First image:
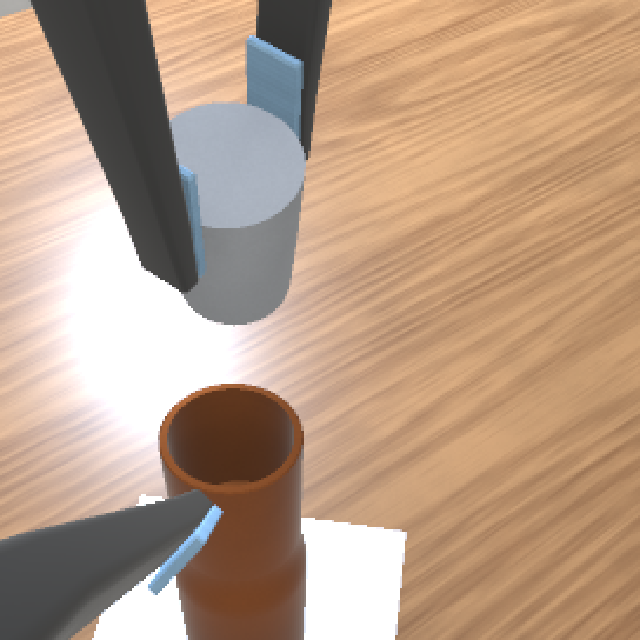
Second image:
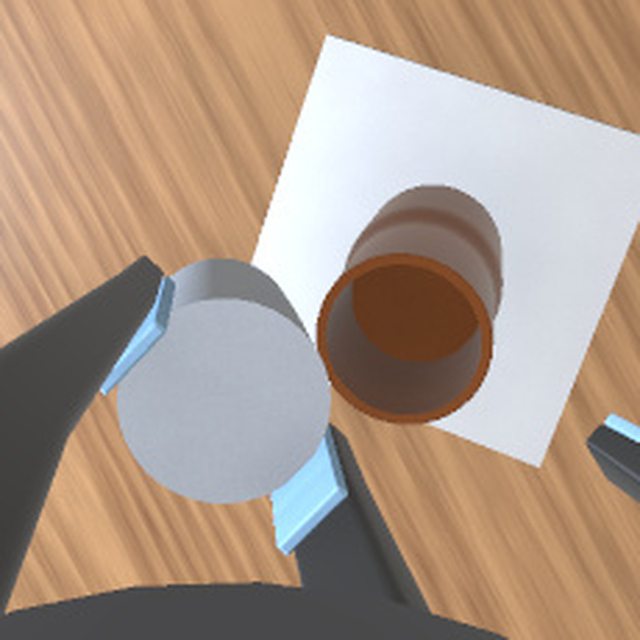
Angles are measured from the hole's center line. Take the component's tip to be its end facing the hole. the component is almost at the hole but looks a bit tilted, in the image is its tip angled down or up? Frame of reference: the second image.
its tip is angled up.
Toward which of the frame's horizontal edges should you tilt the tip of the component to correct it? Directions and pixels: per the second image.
Toward the bottom edge
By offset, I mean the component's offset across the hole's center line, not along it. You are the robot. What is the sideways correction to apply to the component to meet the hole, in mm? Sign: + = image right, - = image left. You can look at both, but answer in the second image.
+31.4 mm
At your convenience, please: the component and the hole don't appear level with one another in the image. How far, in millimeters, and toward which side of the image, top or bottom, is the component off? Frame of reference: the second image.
Toward the top, 5.3 mm
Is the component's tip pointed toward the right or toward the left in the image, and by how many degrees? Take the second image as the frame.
Toward the left, 15°
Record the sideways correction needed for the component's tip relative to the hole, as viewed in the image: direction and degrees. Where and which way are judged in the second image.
Right, 15°
